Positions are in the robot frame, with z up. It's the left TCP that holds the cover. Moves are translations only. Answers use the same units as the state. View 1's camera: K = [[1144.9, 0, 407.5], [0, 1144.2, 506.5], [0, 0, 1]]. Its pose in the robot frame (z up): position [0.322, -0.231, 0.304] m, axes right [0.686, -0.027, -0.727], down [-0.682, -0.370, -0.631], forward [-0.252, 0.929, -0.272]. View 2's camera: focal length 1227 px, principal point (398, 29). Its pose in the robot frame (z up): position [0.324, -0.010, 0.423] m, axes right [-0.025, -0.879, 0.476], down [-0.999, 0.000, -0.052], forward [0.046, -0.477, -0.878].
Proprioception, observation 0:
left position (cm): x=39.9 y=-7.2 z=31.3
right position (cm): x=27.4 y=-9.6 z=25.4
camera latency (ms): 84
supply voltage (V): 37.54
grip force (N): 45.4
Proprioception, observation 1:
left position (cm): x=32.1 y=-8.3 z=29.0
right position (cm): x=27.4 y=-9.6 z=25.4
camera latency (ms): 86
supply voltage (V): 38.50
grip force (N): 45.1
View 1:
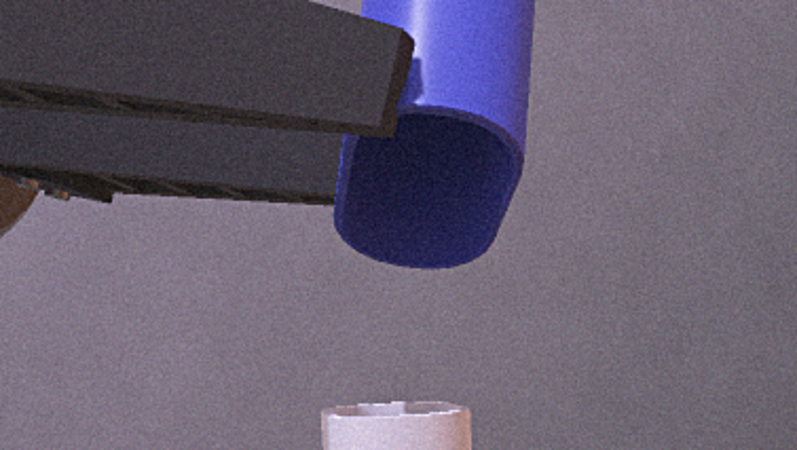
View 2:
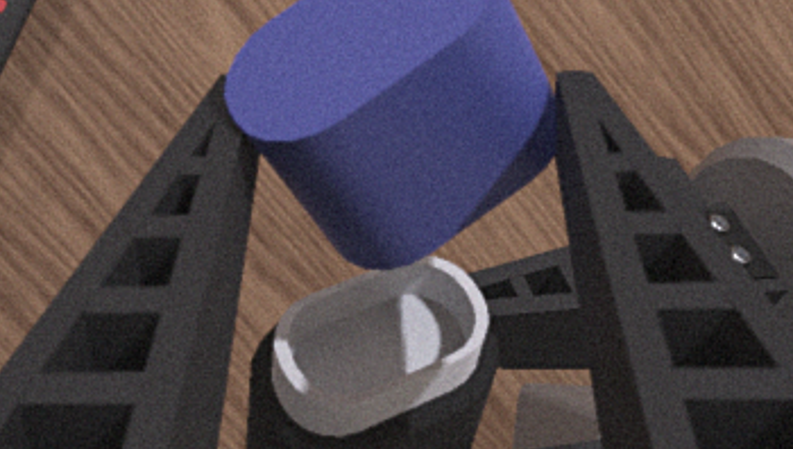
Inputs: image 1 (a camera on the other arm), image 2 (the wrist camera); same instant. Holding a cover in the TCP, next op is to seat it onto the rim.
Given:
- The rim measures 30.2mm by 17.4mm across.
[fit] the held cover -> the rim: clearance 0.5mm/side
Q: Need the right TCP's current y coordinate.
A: -9.6

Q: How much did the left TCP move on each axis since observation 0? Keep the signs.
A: x=-7.8 y=-1.1 z=-2.3
